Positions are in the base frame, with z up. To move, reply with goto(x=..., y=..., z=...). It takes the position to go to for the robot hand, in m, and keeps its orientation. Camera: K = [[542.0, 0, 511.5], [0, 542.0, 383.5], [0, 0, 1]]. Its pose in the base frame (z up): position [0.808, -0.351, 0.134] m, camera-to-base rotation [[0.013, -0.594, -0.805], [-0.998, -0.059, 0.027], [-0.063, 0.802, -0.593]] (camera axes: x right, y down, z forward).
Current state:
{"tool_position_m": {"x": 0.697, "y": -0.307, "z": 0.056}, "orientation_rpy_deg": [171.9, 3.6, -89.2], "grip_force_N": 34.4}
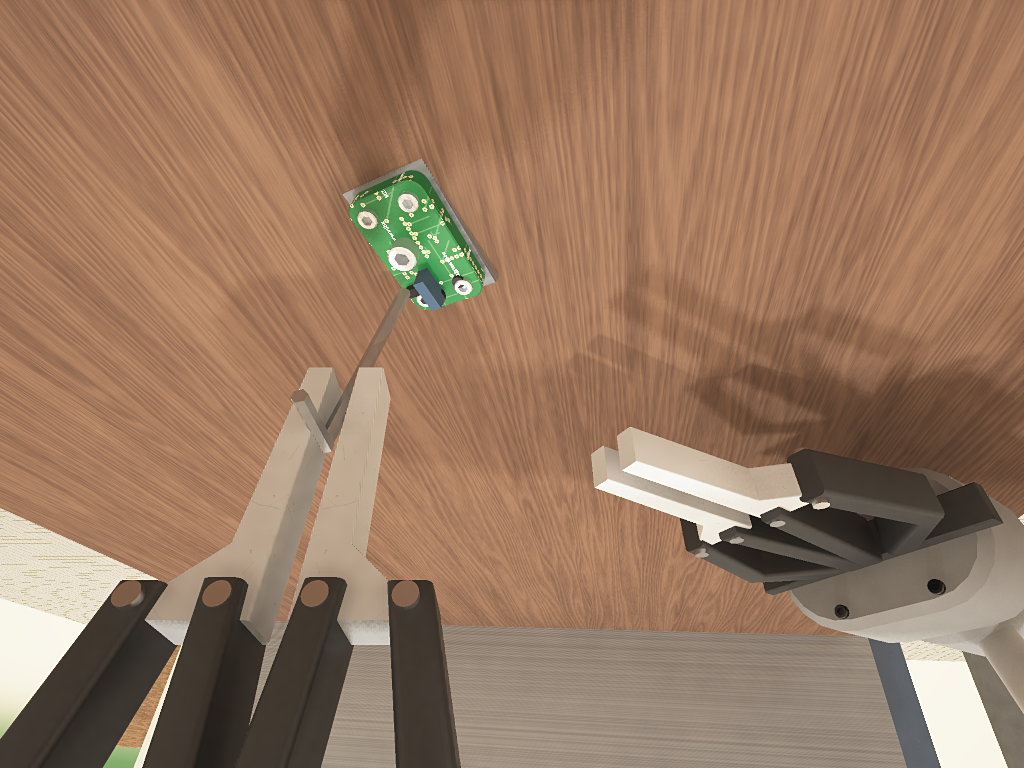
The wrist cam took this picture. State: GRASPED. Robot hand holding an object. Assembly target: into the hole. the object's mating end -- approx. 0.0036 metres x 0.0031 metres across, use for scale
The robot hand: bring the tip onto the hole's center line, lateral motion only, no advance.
goto(x=0.702, y=-0.305, z=0.055)
